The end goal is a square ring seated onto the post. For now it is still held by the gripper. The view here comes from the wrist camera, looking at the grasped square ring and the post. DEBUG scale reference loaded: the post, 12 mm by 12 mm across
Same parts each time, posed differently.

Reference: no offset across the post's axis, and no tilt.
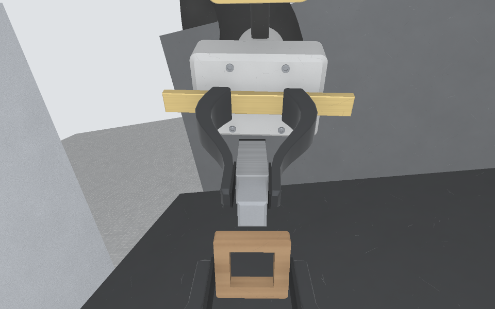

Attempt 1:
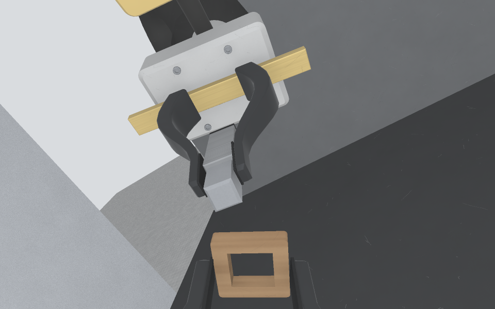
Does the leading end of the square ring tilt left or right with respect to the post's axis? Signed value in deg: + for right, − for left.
6

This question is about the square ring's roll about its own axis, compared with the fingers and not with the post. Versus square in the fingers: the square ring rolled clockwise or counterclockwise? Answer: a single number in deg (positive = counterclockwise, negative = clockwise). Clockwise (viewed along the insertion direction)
5
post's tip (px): [223, 196]
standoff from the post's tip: 27.7 mm

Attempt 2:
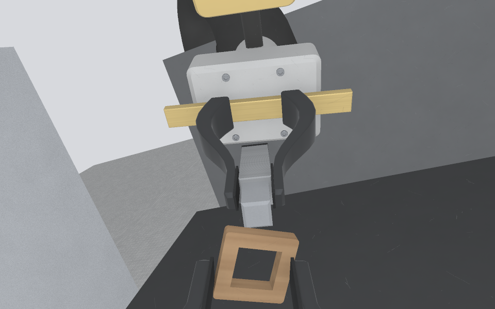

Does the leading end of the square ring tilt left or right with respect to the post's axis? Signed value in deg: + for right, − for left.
-10

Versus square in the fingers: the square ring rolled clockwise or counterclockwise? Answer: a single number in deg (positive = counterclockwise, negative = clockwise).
-12
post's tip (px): [257, 216]
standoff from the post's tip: 26.7 mm

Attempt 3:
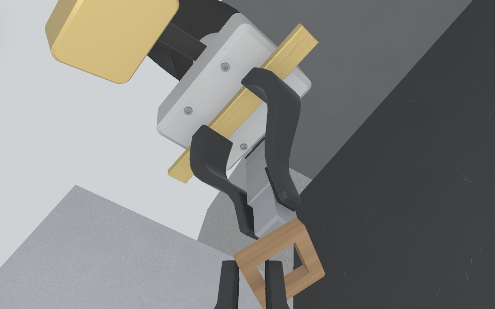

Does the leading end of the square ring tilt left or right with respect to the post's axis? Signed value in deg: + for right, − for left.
-18

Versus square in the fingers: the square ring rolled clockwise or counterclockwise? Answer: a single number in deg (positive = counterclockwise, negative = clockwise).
24
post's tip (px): [278, 235]
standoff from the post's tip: 11.4 mm

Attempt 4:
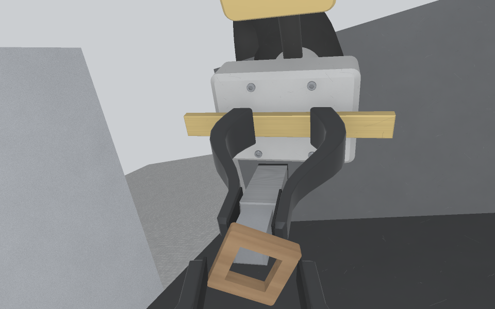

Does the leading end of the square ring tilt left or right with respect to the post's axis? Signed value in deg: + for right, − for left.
-12

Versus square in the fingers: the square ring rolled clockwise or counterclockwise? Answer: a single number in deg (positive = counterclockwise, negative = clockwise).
-22
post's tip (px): [248, 251]
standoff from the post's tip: 2.7 mm

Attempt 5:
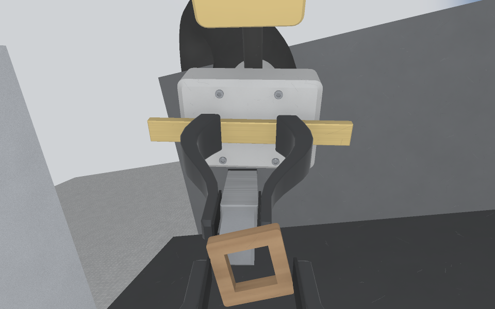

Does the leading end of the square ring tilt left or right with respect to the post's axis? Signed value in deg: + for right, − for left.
0

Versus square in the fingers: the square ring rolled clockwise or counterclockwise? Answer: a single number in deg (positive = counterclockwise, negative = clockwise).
13
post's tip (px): [236, 251]
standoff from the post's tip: 3.4 mm

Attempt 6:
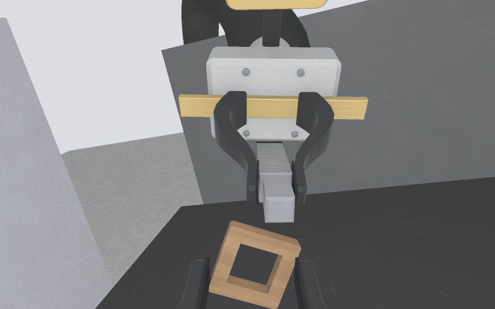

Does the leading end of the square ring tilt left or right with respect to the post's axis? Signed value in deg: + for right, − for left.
-4

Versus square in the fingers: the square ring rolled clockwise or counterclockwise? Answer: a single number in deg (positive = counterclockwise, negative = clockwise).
-19
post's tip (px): [280, 211]
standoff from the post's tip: 27.1 mm
